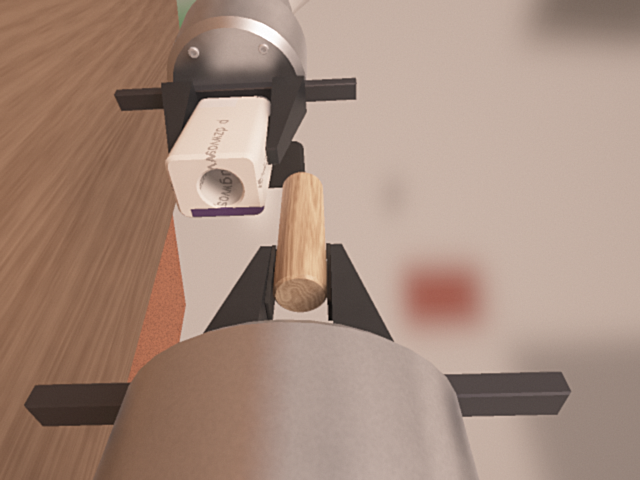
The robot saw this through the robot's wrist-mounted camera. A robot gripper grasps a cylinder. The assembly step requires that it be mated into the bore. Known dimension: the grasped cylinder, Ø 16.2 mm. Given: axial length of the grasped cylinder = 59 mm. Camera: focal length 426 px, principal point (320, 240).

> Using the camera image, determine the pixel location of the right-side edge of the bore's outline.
(242, 193)
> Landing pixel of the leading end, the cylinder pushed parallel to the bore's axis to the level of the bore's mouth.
(302, 187)
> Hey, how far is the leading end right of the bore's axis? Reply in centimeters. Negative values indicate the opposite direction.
3.2
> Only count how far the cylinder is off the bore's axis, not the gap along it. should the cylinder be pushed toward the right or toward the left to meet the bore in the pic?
toward the left
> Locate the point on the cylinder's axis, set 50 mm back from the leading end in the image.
(300, 274)
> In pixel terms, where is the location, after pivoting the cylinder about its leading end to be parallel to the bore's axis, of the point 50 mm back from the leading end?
(297, 274)
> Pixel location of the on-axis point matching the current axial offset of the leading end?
(220, 190)
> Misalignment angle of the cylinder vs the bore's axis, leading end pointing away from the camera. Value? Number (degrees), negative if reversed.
0
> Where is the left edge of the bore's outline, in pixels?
(198, 184)
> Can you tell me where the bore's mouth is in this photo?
(220, 189)
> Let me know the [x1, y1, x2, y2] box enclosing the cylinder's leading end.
[284, 173, 320, 203]
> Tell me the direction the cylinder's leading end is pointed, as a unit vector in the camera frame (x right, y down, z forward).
[-0.02, -0.63, 0.78]
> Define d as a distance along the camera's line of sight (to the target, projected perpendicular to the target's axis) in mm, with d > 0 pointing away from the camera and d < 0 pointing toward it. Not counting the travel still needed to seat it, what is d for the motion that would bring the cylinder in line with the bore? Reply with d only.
9
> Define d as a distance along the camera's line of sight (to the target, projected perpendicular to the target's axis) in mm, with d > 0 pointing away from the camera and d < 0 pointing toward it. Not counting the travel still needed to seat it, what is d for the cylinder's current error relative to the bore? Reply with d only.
-9
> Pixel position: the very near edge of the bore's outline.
(223, 170)
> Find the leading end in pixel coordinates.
(302, 188)
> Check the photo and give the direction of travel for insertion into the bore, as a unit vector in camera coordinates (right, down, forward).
[0.00, -0.63, 0.78]
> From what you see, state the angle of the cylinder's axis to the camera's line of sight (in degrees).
32 deg
